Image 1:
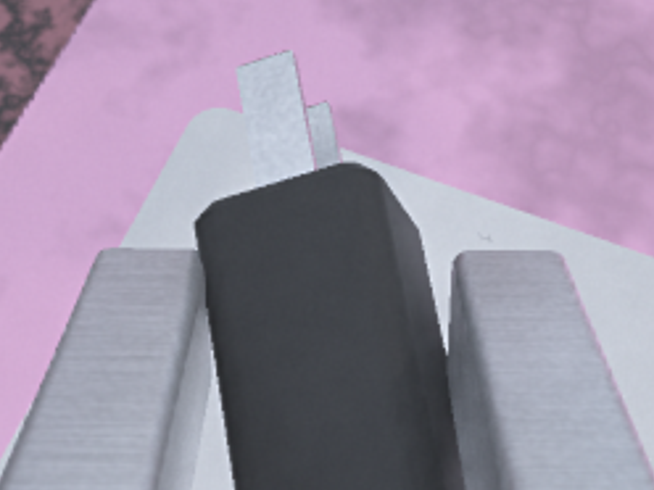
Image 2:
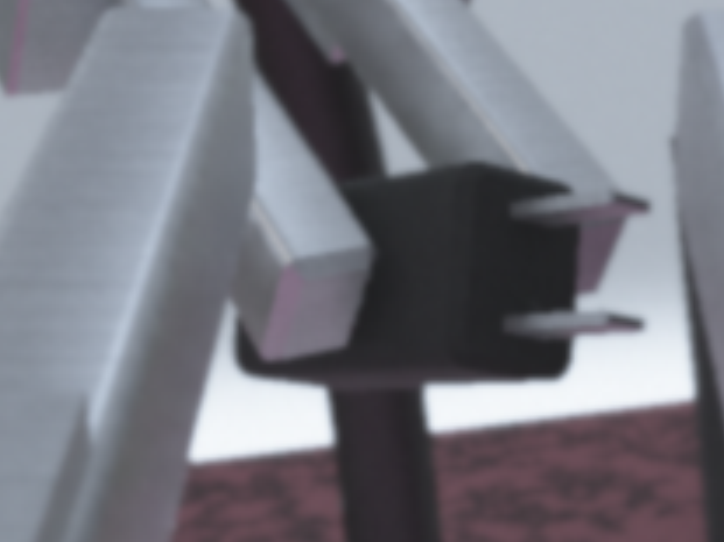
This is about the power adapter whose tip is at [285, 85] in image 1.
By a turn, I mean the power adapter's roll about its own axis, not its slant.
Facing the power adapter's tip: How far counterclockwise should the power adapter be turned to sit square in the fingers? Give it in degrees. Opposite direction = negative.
+17.5
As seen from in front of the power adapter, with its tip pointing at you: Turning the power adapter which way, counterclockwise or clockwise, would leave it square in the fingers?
Counterclockwise
